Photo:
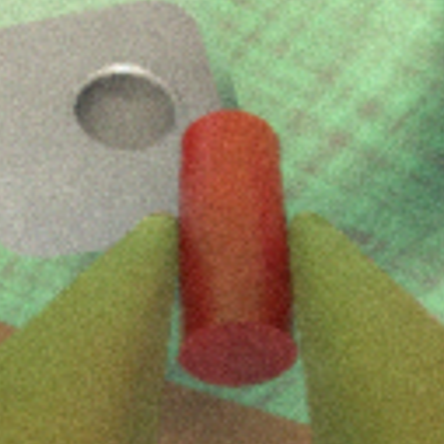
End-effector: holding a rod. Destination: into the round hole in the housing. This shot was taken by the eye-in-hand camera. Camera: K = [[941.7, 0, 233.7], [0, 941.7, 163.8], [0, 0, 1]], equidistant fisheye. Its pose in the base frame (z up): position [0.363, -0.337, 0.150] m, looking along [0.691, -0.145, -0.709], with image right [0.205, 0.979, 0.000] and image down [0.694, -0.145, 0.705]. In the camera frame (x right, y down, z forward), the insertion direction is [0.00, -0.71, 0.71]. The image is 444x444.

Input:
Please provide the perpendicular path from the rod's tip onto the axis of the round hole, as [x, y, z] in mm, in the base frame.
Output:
[-5.0, -19.0, 0.0]
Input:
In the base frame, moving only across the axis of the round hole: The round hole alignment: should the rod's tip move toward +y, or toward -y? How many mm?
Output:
-y, 19 mm
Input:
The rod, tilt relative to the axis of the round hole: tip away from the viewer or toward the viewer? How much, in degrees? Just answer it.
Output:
toward, 0.3°
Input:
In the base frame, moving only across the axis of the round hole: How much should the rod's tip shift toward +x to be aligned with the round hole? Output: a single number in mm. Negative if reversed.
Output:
-5
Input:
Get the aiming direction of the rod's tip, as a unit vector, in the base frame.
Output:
[-0.01, -0.03, -1.00]
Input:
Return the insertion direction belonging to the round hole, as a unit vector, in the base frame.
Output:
[0.00, 0.00, -1.00]
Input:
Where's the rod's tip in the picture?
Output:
(229, 147)
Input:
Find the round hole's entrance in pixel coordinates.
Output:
(124, 113)
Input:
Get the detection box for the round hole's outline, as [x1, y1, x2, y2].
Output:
[74, 73, 175, 149]
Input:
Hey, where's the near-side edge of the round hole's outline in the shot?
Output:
(125, 73)
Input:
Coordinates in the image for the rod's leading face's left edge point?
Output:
(179, 144)
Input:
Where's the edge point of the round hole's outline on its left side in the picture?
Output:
(74, 109)
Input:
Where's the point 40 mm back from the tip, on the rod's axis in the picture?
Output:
(237, 330)
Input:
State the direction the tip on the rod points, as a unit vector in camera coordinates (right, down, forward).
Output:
[-0.03, -0.71, 0.70]
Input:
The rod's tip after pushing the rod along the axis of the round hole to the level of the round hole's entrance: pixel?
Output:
(229, 117)
